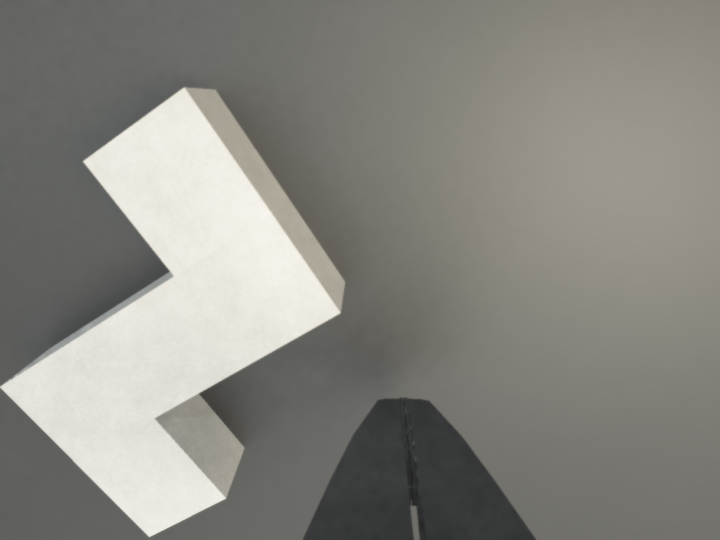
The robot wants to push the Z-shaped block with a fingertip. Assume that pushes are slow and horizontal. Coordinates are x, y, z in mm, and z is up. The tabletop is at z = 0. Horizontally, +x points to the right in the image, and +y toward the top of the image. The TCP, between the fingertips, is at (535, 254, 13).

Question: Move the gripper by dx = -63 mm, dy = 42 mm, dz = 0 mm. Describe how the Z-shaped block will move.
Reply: It slides, and turns counterclockwise by about 40° (seen from above).

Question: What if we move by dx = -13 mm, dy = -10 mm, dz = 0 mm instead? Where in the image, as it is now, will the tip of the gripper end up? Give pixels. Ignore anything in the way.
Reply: (357, 433)
